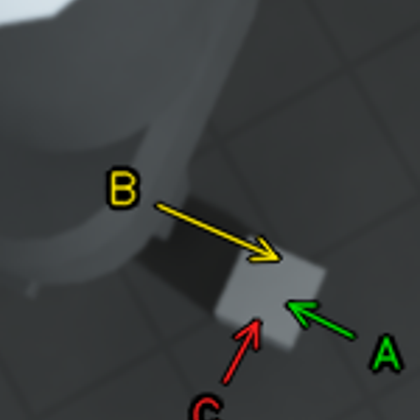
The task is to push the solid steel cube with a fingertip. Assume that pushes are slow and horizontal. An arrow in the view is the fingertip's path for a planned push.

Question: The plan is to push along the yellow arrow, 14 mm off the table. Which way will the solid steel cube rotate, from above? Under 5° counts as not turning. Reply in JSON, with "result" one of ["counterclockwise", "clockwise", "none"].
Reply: {"result": "clockwise"}
